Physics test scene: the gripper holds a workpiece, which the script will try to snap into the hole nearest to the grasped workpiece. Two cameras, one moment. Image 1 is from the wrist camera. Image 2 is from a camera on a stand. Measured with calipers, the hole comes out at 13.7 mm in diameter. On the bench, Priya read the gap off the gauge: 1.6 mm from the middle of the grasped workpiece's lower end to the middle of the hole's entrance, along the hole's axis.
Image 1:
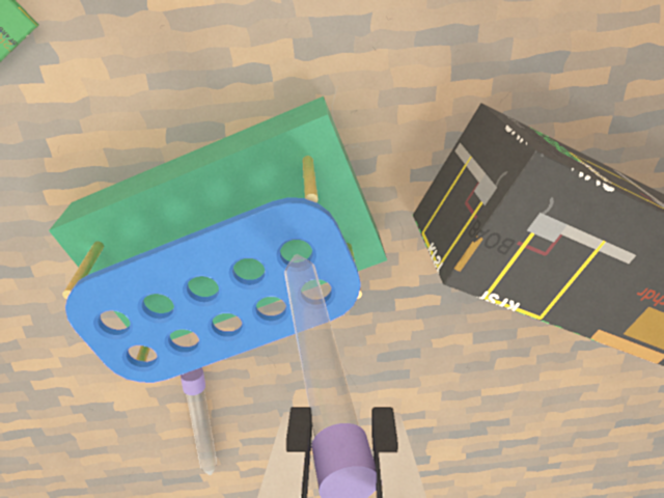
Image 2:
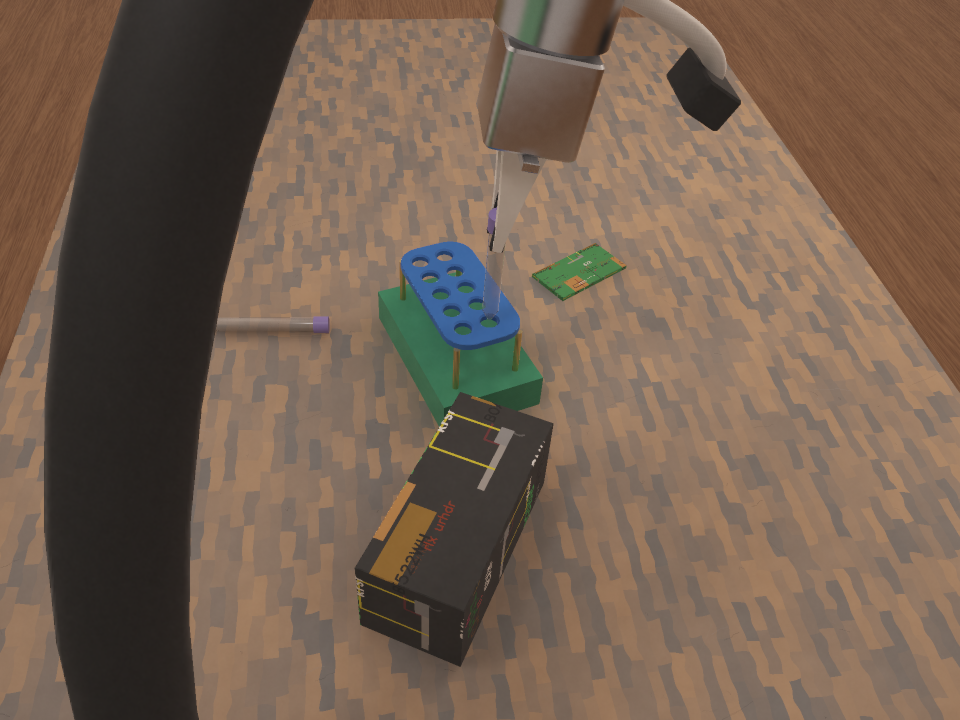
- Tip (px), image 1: (296, 257)
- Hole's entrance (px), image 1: (296, 255)
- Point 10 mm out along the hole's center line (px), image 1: (296, 269)
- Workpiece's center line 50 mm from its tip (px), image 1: (315, 337)
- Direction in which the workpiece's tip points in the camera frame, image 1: [-0.17, -0.50, 0.85]
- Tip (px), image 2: (489, 318)
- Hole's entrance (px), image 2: (489, 320)
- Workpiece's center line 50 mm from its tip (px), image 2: (493, 272)
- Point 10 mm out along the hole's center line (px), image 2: (489, 310)
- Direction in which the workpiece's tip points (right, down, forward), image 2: [-0.06, 0.63, 0.77]
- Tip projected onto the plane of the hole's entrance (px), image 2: (489, 320)
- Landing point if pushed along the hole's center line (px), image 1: (296, 255)
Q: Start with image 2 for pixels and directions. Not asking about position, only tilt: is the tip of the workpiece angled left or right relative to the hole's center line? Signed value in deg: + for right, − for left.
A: -1
